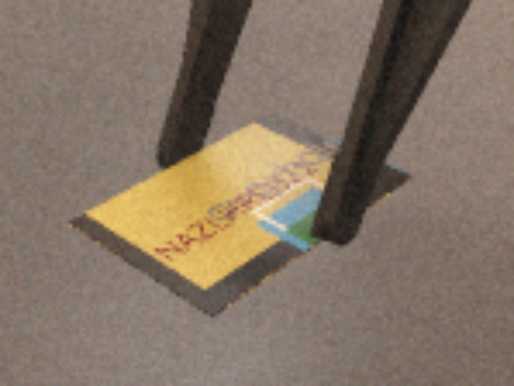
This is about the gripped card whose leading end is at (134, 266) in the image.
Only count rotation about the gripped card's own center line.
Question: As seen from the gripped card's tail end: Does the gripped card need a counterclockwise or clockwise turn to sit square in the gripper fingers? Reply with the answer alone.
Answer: clockwise
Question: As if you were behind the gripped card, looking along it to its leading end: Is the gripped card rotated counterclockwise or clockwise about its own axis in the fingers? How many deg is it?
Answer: 5° counterclockwise
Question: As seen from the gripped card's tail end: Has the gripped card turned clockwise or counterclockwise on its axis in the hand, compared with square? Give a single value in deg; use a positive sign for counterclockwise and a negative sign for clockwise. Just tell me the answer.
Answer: 5
